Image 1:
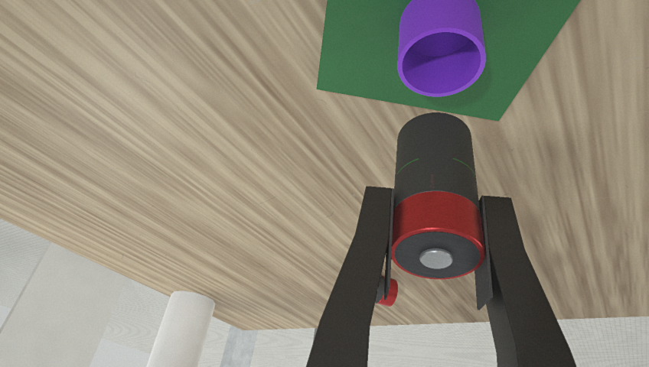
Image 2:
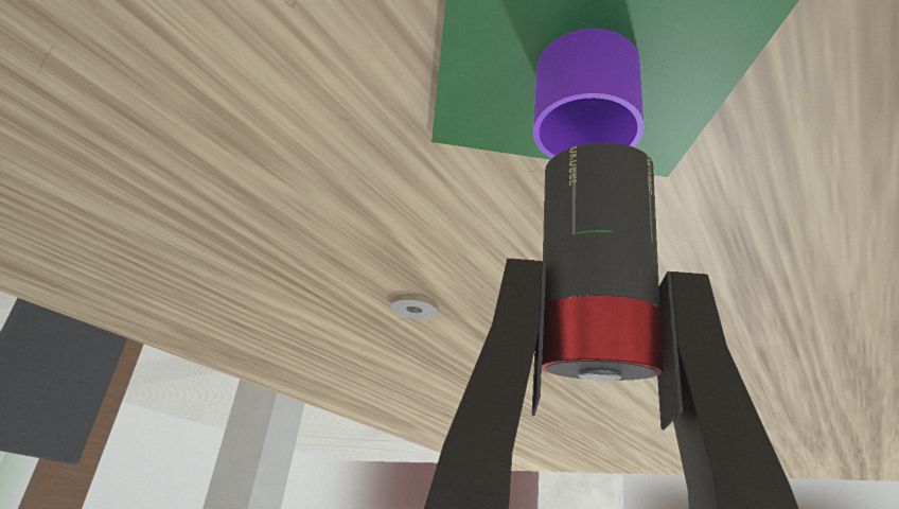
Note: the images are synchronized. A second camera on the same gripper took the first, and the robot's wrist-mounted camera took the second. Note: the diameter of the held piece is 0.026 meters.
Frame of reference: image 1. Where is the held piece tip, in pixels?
[433, 140]

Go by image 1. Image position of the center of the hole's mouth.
[440, 65]

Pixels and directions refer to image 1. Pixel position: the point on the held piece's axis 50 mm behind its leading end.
[436, 256]

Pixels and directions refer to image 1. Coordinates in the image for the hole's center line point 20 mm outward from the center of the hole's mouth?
[441, 103]

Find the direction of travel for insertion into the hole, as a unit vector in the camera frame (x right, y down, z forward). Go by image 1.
[0.13, -0.82, 0.55]

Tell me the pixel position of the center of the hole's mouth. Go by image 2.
[587, 132]

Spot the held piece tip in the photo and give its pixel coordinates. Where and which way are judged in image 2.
[597, 169]

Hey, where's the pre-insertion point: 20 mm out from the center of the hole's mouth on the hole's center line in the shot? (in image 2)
[587, 189]

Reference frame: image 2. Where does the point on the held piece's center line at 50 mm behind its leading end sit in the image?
[599, 371]

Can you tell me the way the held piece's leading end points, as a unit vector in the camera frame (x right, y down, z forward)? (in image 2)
[0.08, -0.94, 0.34]

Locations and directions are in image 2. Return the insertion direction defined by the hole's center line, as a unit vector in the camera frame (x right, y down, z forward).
[0.11, -0.88, 0.46]

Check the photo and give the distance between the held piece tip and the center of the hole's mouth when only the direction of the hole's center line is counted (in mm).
24.2 mm

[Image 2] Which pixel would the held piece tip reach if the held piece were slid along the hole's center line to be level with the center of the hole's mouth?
[597, 96]

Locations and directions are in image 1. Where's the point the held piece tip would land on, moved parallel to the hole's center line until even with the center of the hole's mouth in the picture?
[432, 94]

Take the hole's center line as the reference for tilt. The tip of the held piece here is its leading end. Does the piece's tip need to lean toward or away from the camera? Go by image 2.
It needs to lean away from the camera.

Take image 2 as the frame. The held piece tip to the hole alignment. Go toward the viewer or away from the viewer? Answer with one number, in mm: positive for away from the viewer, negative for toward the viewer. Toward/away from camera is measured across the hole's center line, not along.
14.1
